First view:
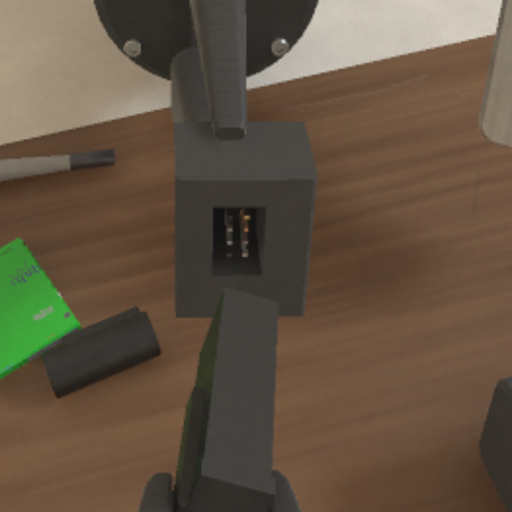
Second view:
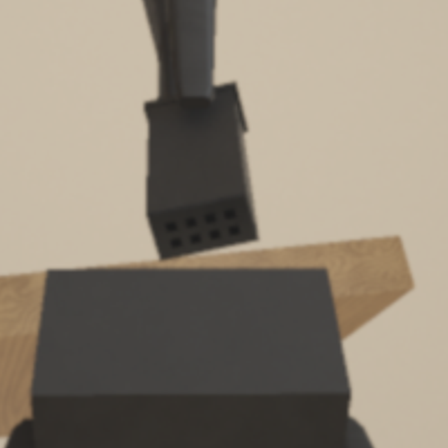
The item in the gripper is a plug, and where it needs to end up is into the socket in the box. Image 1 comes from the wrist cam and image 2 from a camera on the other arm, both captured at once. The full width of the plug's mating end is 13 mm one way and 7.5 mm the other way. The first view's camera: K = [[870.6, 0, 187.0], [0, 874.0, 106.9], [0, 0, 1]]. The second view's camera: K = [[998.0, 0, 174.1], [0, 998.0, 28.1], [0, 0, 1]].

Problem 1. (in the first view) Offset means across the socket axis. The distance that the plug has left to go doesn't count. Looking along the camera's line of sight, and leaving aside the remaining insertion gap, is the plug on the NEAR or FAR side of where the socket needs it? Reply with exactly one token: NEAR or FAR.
NEAR
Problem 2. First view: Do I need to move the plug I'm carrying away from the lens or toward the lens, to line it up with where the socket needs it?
I need to move it away from the lens.
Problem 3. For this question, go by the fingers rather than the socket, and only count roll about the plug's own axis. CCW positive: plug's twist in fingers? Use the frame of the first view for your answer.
-16°
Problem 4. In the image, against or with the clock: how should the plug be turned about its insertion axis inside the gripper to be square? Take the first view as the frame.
against the clock
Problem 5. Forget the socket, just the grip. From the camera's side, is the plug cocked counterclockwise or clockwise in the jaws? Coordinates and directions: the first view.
clockwise
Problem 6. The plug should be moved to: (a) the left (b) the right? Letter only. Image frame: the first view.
b
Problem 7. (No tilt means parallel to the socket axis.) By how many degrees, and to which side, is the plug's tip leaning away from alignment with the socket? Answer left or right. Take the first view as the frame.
8 degrees, right
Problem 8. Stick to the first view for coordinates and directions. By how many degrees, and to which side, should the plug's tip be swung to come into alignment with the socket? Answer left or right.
8 degrees, left
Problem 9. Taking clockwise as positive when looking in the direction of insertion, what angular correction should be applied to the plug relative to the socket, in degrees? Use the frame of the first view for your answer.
-14°
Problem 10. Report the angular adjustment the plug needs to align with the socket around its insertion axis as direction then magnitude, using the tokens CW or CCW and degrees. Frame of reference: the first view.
CCW 14
